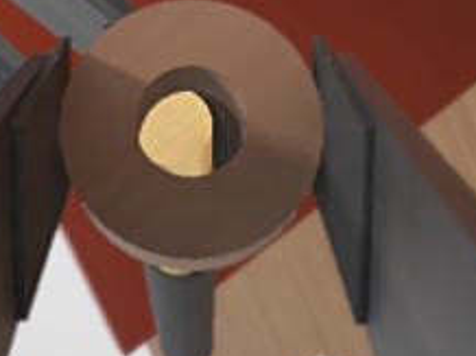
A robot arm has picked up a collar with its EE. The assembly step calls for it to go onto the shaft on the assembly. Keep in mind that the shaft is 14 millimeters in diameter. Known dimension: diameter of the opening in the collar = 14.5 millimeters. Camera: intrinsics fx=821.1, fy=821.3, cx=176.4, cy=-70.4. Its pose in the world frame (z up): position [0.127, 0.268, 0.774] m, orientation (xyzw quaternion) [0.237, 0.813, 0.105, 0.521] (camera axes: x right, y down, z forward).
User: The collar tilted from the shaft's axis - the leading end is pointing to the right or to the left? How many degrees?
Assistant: 0 degrees
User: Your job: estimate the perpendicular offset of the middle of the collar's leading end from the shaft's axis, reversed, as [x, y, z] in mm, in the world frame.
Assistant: [5.3, -10.3, -4.1]
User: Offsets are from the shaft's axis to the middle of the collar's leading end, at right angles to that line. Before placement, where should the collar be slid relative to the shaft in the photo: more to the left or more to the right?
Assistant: It should be slid more to the left.
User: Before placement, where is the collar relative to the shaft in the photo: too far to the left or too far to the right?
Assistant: It's too far to the right.
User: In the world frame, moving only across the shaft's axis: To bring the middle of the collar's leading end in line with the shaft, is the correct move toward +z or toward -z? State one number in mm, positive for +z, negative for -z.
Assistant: -4.1
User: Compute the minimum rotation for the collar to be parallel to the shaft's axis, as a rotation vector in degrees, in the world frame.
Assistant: [3, -4, 7]
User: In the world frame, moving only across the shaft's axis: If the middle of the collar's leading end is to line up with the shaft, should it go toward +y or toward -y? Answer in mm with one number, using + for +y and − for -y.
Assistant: -10.3
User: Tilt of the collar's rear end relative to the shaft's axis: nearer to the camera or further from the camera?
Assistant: nearer
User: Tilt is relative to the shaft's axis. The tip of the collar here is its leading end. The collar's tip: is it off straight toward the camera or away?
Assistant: Away, by 9°.
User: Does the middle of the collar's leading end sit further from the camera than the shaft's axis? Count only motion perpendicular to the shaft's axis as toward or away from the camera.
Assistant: no
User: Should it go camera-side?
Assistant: No.
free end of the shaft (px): [170, 124]
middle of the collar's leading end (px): [191, 141]
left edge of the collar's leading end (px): [70, 148]
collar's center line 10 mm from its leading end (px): [191, 120]
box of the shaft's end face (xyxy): [128, 87, 211, 164]
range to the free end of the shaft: 14.2 cm
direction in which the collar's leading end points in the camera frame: [0.02, 0.50, 0.87]
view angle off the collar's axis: 15 degrees
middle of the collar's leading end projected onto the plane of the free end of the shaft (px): [192, 193]
